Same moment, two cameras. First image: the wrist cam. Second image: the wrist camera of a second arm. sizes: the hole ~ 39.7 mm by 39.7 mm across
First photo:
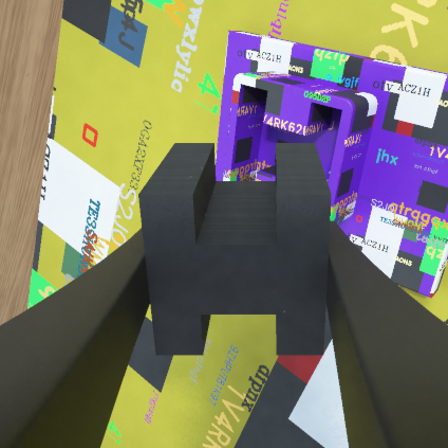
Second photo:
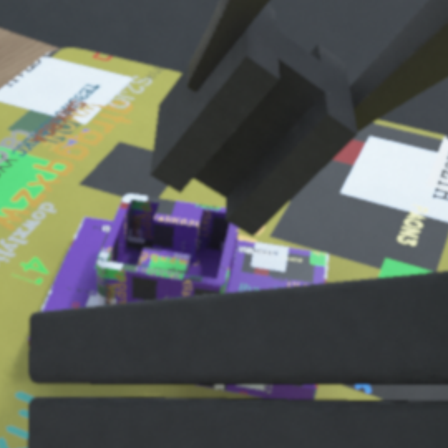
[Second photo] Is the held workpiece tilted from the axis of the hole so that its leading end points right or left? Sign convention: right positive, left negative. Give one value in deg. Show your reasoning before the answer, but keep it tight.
Leading end at [204, 169]
30 mm back along its center line: [265, 100]
If it were straight, that would be at [213, 80]
The difference has a component of 53.5 px right
At about 3.38 px/mm, that's 53.5 / 3.38 = 15.8 mm
Its rear end leans asin(15.8 / 30) = 32° that way, so its leading end points left
Answer: -32

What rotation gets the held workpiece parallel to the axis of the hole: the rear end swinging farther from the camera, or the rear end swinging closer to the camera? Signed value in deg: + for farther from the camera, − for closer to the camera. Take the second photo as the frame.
3

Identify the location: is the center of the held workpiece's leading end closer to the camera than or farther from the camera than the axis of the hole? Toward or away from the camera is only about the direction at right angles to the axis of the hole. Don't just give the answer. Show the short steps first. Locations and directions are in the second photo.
The second photo: leading end at [204, 169], hole at [171, 236]
The first photo: leading end at [246, 209], hole at [280, 154]
Let g be the gap along the axis, d the offset away from the second photo's camera, and s the offset to the right in the second photo
s ≈ 9.5 mm
In the second photo it looks 22.1 mm out along the axis: 0.8 g + 0.6 d - 0.01 s = 22.1
In the first photo it looks 12.4 mm across the axis (down is positive): -0.92 d + 0.39 s = 12.4
Solving: g = 34.8 mm, d = -9.5 mm
Answer: closer

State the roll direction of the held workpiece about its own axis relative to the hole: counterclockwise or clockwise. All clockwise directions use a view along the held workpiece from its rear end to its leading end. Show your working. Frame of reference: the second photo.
Across its leading end, its midline runs from [154, 138] to [252, 198]
Matched to the hole, that would run from [155, 133] to [251, 204]
So it's rolled about 9° counterclockwise
Answer: counterclockwise

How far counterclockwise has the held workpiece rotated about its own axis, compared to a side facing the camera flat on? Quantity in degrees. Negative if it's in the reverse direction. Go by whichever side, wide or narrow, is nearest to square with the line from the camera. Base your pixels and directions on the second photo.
21
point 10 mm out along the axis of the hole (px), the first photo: [264, 158]
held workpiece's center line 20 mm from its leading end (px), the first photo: [243, 235]
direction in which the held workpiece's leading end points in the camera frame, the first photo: [0.00, -0.42, 0.91]
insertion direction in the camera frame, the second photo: [-0.02, 0.68, 0.74]
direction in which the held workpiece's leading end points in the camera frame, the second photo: [-0.54, 0.50, 0.68]
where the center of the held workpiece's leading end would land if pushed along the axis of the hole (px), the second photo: [196, 254]
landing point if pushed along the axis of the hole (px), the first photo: [302, 184]

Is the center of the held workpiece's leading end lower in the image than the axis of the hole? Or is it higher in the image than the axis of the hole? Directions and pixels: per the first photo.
lower

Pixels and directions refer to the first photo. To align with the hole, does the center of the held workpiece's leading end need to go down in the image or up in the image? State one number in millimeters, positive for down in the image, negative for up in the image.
-12.6
